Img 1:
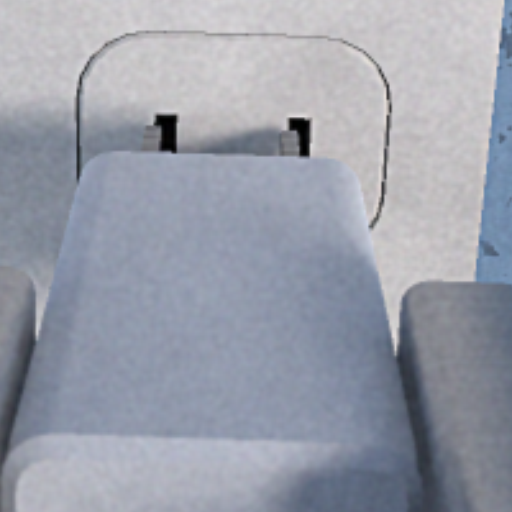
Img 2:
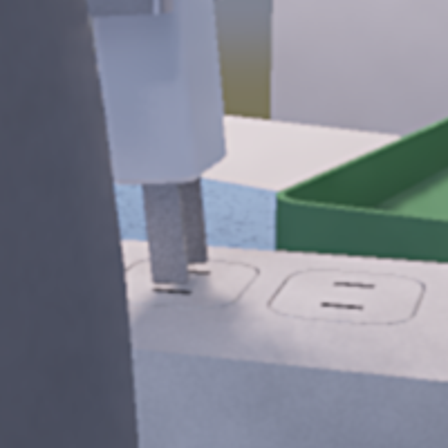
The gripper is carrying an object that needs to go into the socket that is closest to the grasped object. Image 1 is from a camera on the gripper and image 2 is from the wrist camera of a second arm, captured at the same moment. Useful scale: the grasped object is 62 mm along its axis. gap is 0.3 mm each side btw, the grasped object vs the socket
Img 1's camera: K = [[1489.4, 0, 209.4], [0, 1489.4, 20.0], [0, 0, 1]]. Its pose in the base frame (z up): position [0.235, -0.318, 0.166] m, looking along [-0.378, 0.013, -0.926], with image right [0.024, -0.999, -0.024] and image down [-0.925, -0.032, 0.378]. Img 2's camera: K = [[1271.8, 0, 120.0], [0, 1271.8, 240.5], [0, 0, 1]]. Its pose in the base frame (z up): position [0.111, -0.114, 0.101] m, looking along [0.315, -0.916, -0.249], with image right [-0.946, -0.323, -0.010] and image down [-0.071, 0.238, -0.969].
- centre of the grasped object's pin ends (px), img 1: (220, 158)
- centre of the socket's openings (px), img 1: (231, 149)
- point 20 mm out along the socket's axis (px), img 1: (229, 259)
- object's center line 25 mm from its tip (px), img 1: (217, 275)
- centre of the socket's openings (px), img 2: (182, 281)
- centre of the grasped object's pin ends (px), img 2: (181, 273)
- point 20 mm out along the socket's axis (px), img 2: (182, 168)
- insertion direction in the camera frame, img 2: [0.01, 0.97, 0.25]
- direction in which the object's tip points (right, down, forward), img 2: [0.11, 0.97, 0.21]
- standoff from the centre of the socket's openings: 2 mm
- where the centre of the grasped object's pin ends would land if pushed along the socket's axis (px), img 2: (181, 282)
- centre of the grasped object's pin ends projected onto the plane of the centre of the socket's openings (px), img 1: (220, 149)
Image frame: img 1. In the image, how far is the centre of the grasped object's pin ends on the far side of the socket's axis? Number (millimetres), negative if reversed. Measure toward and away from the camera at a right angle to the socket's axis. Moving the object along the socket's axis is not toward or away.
0
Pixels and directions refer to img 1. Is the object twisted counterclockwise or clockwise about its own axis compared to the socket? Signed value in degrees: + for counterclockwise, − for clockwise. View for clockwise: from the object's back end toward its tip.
0
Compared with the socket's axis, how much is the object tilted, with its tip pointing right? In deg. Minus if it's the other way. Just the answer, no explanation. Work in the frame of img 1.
0
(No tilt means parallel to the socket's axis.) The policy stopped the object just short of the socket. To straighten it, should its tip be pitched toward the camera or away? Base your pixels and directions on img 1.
Its tip should be pitched toward the camera.
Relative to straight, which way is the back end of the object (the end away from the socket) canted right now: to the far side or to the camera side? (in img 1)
Camera side
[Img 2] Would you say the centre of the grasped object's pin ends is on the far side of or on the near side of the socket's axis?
near side
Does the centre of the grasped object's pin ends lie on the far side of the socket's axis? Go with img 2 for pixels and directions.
no
